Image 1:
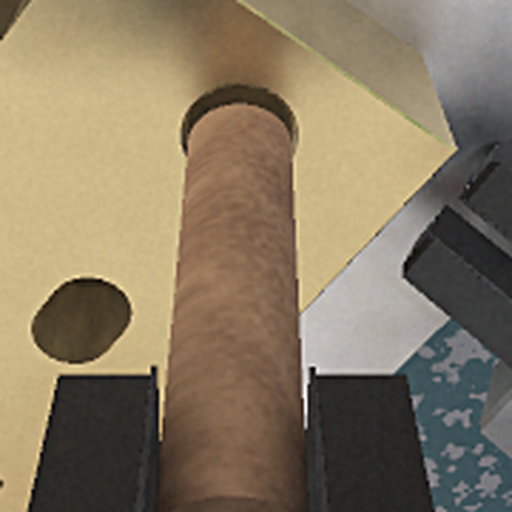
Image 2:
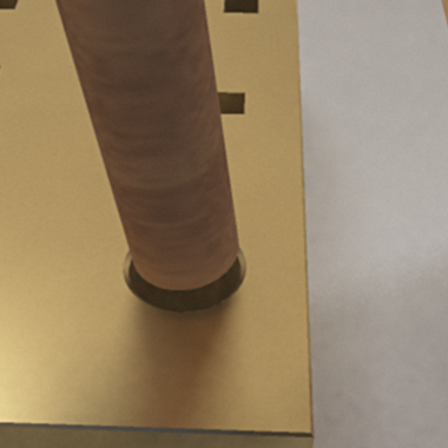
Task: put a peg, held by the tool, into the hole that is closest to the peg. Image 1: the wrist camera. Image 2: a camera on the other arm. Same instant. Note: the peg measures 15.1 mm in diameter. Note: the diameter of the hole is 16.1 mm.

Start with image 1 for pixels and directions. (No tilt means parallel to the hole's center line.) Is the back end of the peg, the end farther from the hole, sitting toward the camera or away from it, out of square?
Away from it
